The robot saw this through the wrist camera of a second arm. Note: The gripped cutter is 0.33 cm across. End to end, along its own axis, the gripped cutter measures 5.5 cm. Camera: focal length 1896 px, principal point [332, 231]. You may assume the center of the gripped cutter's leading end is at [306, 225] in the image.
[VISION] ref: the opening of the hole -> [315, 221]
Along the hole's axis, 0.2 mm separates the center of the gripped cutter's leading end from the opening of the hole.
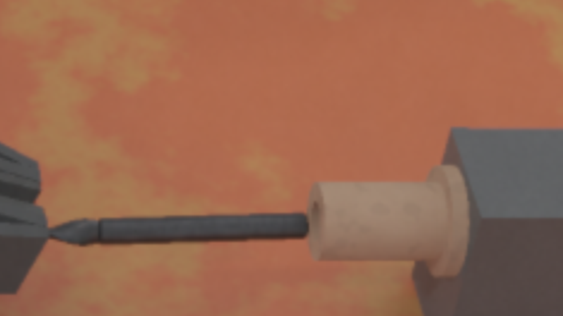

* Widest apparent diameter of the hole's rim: 40 px
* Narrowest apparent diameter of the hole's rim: 9 px
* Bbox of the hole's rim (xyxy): [311, 201, 320, 241]
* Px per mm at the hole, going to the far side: 2.0
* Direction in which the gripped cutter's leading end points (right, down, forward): [0.97, -0.03, 0.23]
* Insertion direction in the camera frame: [0.97, 0.00, 0.24]
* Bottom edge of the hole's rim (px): [315, 241]
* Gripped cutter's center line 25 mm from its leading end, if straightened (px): [96, 226]
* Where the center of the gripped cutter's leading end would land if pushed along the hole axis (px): [307, 225]
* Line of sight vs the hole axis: 76.6°
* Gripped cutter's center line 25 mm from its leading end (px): [96, 231]
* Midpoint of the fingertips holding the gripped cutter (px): [27, 227]
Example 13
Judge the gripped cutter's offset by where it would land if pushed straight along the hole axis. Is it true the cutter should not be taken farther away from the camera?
Yes
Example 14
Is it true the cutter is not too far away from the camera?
No
